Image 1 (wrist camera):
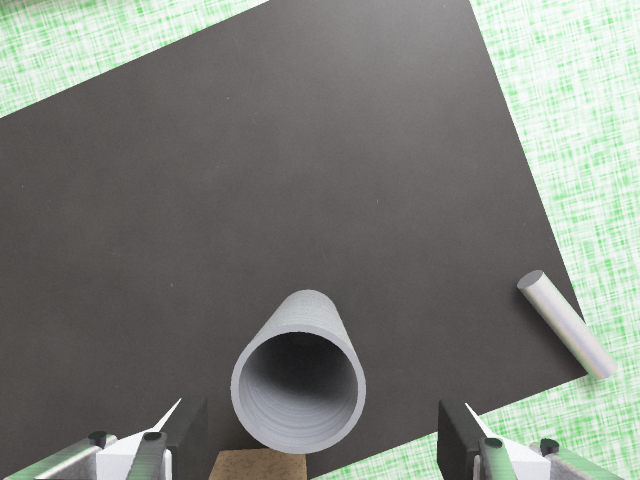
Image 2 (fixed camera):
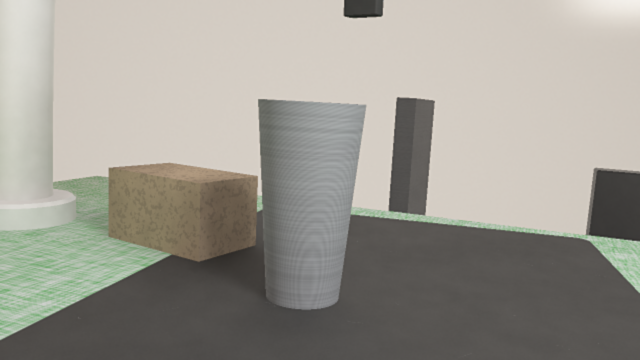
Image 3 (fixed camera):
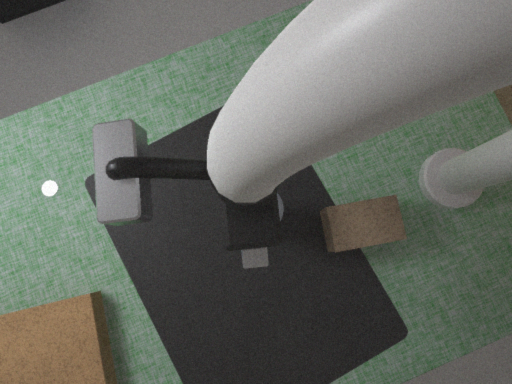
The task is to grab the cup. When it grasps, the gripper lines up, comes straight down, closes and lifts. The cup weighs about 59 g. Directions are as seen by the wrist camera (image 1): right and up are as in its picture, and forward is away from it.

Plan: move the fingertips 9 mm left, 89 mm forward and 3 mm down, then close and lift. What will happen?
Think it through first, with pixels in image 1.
Open fingertips: (231, 363) and (376, 366)
Their height above the table: 77 mm
Way in: clear.
The fingers overlap it by 37 mm from their tips.
Width at the pads: 59 mm
Once gripped, the pads press on it about 5° from head-on.
Weight: about 59 g
Center of mass: (304, 346), 3 mm horizontally from the middle of where it's gripped
The pads can hold that.
Answer: It's held firmly, and lifts cleanly.

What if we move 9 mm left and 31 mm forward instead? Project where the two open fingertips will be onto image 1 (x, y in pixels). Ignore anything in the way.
(205, 395) and (395, 398)

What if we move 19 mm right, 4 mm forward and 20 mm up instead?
(264, 366) and (488, 369)

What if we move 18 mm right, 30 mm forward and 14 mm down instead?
(272, 430) and (463, 433)

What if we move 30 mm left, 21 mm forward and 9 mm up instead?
(144, 380) and (345, 383)

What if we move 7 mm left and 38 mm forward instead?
(213, 390) and (396, 392)

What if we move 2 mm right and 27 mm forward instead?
(228, 399) and (423, 402)

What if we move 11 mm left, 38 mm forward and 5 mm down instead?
(204, 402) and (388, 405)

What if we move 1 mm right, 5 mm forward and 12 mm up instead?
(215, 386) and (437, 389)
